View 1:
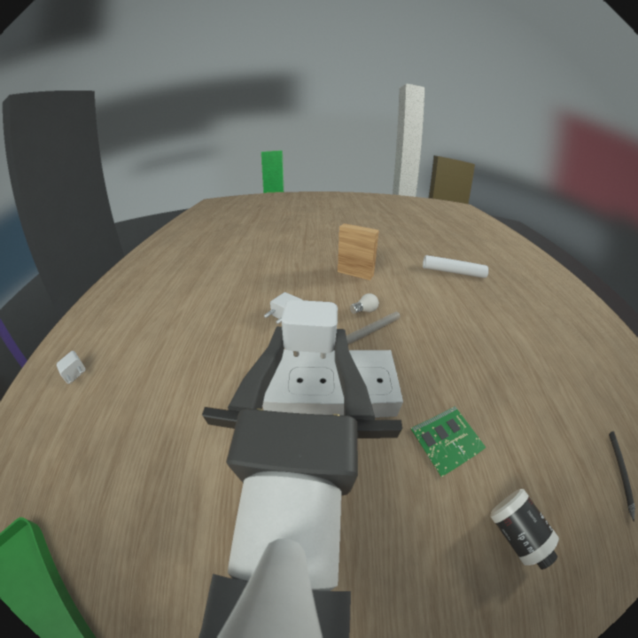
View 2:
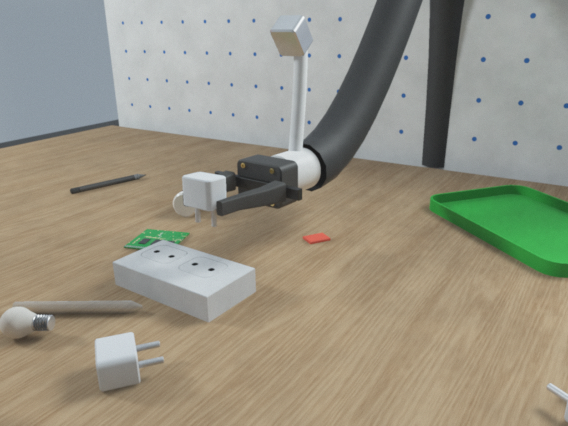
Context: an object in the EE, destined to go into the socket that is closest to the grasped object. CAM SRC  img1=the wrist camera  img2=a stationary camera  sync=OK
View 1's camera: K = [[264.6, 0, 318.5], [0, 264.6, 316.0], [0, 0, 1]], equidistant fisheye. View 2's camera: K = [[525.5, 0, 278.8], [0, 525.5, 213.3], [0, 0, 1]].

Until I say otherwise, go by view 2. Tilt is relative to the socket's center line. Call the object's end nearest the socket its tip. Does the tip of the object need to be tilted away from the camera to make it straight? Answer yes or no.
yes
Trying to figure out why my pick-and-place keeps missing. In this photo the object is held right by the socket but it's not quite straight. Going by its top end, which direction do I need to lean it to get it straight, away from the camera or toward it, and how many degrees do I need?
Toward the camera, 3.5°
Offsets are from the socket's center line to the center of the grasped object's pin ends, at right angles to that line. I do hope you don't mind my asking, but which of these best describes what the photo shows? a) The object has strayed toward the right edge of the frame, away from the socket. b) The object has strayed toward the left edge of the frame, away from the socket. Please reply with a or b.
a
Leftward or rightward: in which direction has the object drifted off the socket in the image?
Rightward
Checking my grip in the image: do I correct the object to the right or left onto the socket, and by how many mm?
Left, 5.2 mm
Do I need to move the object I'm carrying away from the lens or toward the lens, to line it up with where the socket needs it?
I need to move it toward the lens.
